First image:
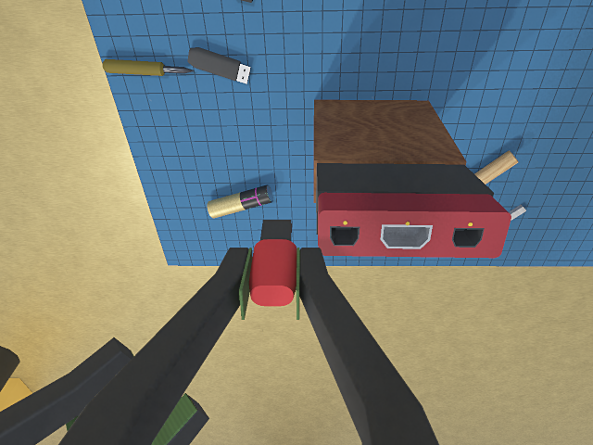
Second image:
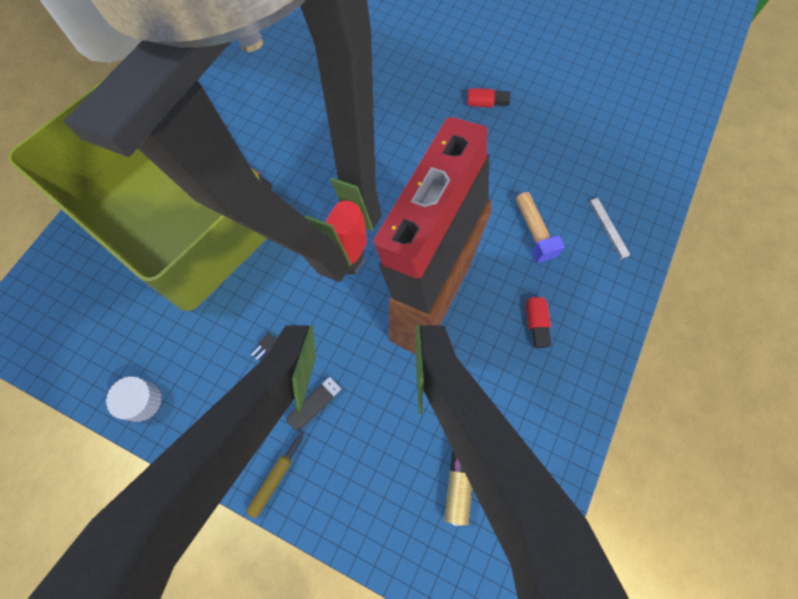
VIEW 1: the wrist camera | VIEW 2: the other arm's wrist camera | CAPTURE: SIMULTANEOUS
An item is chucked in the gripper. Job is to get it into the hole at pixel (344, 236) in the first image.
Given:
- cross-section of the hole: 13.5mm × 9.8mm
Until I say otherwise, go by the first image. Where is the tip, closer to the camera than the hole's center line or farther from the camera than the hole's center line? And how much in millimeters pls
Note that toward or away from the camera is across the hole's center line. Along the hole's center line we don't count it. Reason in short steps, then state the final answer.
The first image: tip at (277, 227), hole at (344, 236)
The second image: tip at (352, 263), hole at (406, 232)
Let g be the gap along the axis, d the offset away from the first image's camera, and s the offset to the right in the first image
s ≈ -32.3 mm
In the first image it looks -8.5 mm out along the axis: 0.49 g + 0.86 d + 0.14 s = -8.5
In the second image it looks -7.6 mm out along the axis: 0.55 g - 0.52 d + 0.65 s = -7.6
Solving: g = 13.0 mm, d = -12.0 mm
So: 12.0 mm closer
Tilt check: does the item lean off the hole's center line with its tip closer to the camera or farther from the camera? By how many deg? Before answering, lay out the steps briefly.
If it were straight, the item would be seen about 28° from end-on
It's seen about 37° from end-on
Its tail end leans 37 - 28 = 9° farther from the camera, so its tip points closer to the camera
So: 9° closer
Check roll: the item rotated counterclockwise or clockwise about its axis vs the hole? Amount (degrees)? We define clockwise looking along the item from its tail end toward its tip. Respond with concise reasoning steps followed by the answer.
Across its tip, its midline runs from (263, 227) to (291, 227)
Matched to the hole, that would run from (263, 227) to (291, 227)
So it's rolled about 0°
So: 0°
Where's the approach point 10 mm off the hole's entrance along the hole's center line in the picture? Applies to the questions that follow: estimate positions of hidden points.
(345, 246)
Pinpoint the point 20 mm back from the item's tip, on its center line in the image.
(275, 255)
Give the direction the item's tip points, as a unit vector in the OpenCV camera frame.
[0.00, -0.60, 0.80]
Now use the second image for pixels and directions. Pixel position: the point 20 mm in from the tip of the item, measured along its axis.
(348, 243)
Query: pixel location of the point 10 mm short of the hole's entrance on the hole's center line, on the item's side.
(403, 222)
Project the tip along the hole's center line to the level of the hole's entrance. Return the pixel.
(358, 275)
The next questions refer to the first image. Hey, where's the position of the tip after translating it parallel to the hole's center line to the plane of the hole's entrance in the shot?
(279, 215)
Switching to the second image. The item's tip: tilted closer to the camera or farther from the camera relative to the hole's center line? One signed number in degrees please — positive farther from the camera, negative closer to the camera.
6
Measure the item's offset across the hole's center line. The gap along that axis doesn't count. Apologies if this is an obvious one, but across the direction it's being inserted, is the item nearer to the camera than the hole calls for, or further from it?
nearer
